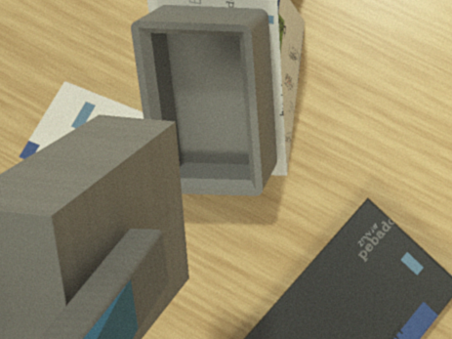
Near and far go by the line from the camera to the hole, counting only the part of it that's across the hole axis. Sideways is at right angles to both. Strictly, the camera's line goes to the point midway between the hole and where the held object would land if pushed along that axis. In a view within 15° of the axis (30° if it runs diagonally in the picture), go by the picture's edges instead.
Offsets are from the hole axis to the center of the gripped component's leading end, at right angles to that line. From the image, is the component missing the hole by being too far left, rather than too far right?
No
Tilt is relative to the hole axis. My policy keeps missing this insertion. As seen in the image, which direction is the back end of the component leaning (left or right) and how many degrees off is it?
Left, 6 degrees
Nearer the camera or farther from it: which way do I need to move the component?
Farther from it.
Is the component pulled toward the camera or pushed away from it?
pulled
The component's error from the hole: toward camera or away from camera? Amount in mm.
Toward camera, 4.3 mm.
